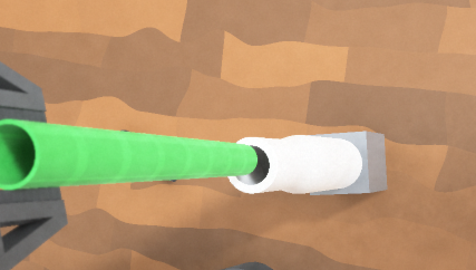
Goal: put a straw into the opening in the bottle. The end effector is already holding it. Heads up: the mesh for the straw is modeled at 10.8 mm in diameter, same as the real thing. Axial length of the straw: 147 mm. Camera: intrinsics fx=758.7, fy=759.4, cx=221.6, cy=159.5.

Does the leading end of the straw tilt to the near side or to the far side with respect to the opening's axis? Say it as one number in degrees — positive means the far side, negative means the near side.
7.4
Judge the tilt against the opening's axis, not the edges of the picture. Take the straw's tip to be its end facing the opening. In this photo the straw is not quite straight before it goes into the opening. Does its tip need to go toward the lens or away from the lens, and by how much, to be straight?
Toward the lens, 7.4°
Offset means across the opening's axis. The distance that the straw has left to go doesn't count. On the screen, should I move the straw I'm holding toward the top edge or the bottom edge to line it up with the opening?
bottom
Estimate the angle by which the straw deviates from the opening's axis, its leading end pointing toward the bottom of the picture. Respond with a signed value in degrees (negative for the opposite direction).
0.2
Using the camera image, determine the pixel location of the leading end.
[241, 159]
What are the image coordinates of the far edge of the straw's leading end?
[226, 159]
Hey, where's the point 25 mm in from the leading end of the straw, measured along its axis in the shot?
[222, 159]
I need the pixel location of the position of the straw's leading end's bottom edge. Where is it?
[242, 175]
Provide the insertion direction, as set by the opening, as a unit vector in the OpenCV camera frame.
[0.39, 0.00, 0.92]
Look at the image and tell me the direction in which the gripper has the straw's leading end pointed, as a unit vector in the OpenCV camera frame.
[0.27, 0.01, 0.96]
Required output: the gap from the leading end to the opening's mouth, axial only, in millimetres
7.2
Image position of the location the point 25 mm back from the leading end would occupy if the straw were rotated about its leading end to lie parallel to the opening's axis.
[212, 159]
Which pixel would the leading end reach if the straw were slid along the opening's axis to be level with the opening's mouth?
[249, 159]
